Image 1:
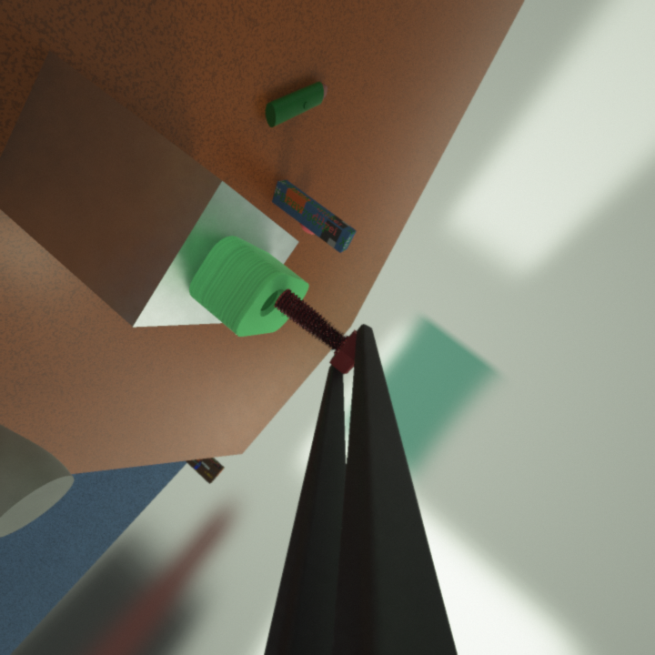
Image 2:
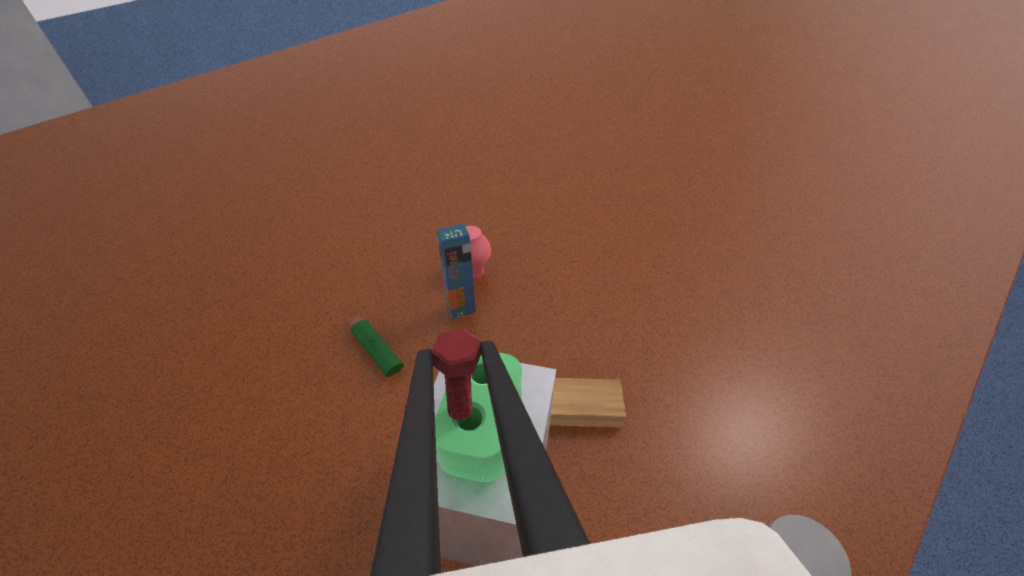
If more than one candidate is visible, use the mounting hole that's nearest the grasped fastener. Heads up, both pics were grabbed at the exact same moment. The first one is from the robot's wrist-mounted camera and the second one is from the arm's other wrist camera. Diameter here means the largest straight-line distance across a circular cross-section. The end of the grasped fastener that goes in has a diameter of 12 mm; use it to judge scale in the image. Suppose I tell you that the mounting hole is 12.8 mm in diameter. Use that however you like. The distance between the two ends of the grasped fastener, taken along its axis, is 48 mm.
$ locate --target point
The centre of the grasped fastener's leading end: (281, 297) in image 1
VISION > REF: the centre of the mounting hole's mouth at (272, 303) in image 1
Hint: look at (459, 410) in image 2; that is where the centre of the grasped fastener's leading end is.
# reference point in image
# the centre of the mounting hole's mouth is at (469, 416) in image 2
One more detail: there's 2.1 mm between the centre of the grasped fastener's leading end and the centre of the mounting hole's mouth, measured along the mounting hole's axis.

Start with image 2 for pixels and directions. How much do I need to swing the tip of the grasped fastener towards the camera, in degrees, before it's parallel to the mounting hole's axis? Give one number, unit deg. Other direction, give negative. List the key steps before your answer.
If it were straight, the grasped fastener would be seen about 30° from end-on
It's seen about 35° from end-on
Its tail end leans 35 - 30 = 5° away from the camera, so its tip points towards the camera
Answer: -5
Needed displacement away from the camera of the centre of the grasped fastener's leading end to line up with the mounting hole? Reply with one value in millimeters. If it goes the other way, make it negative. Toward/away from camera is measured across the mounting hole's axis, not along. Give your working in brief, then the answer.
Image 2: tip at (459, 410), mounting hole at (469, 416)
Image 1: tip at (281, 297), mounting hole at (272, 303)
Let g be the gap along the axis, d the offset away from image 2's camera, and s the offset to the right in image 2
s ≈ -4.0 mm
In image 2 it looks 3.4 mm out along the axis: 0.48 g + 0.88 d + 0.01 s = 3.4
In image 1 it looks 1.9 mm out along the axis: 0.94 g + 0.27 d + 0.2 s = 1.9
Solving: g = 2.1 mm, d = 2.8 mm
Answer: -2.8
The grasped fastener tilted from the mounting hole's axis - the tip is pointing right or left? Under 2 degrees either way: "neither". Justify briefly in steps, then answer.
Tip at (459, 410)
30 mm back along its center line: (457, 371)
If it were straight, that would be at (454, 376)
The difference has a component of 3.8 px right
At about 2.28 px/mm, that's 3.8 / 2.28 = 1.7 mm
Its tail end leans asin(1.7 / 30) = 3° that way, so its tip points left
Answer: Left
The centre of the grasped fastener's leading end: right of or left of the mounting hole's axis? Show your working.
Tip at (459, 410), mounting hole at (469, 416)
Gap along the axis ≈ 2.1 mm
Pushed straight in, it lands at (460, 412)
Its miss has a component of 8.3 px left
Scale that way ≈ 2.07 px/mm
Offset = 8.3 / 2.07 = 4.0 mm
Answer: Left
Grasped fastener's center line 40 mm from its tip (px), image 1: (346, 348)
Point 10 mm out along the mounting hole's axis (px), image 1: (287, 315)
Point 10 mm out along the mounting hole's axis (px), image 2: (467, 406)
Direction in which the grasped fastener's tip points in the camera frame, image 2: [-0.04, 0.76, 0.65]
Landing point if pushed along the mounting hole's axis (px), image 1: (278, 295)
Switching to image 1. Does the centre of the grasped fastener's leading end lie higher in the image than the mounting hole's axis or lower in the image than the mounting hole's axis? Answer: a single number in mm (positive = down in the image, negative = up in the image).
-4.9
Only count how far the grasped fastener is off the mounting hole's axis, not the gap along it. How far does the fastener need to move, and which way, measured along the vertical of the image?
4.9 mm toward the bottom
